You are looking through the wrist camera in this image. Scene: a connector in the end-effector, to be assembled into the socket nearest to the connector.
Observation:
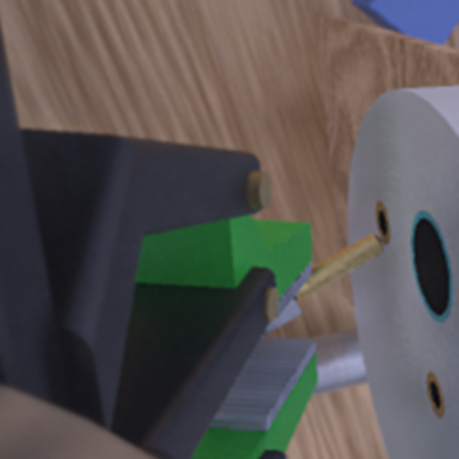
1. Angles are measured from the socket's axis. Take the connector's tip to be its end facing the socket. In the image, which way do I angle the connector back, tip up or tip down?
Tip down

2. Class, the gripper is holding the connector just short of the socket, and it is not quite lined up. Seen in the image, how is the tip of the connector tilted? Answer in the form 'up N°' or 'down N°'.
up 21°

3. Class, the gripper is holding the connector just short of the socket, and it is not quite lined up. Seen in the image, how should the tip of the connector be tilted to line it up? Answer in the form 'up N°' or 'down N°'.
down 21°

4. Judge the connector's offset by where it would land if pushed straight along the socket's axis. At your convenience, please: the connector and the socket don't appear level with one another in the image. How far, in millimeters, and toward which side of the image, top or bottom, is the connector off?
Toward the bottom, 3.2 mm
